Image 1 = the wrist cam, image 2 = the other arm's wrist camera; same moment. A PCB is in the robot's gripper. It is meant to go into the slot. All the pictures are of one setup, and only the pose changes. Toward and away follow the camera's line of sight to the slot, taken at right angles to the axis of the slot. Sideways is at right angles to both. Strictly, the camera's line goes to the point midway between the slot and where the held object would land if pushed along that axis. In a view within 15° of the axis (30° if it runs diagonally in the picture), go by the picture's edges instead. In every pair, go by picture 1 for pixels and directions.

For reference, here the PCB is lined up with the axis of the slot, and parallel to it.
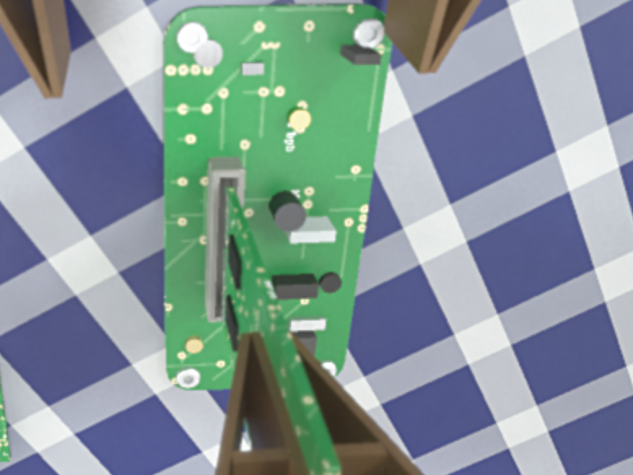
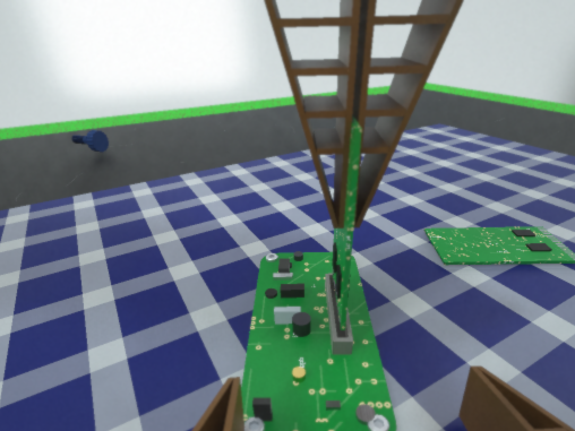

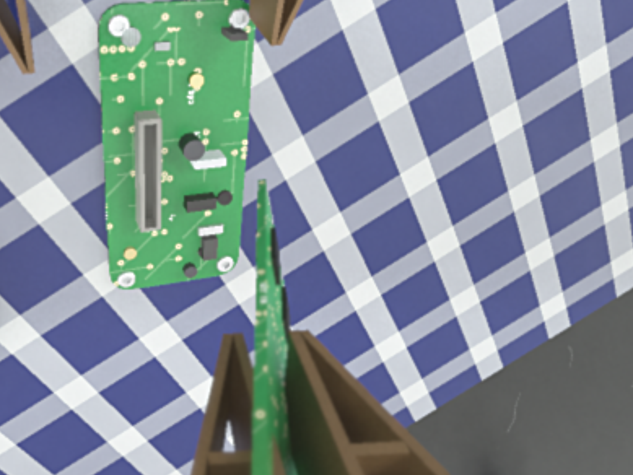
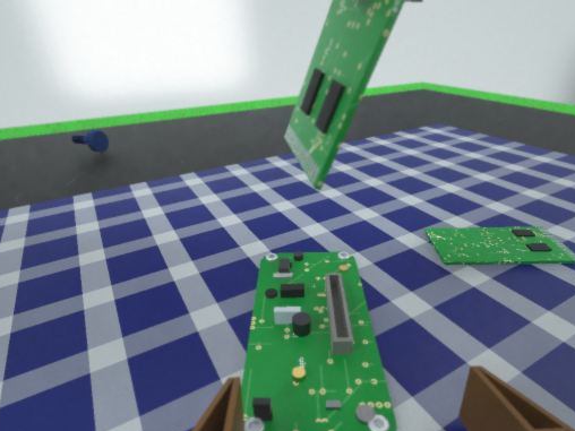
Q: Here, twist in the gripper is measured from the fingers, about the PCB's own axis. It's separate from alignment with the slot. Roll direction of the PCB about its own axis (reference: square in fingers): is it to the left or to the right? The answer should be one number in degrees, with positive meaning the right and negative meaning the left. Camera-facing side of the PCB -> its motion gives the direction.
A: -13
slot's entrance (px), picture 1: (150, 178)
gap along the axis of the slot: 58 mm
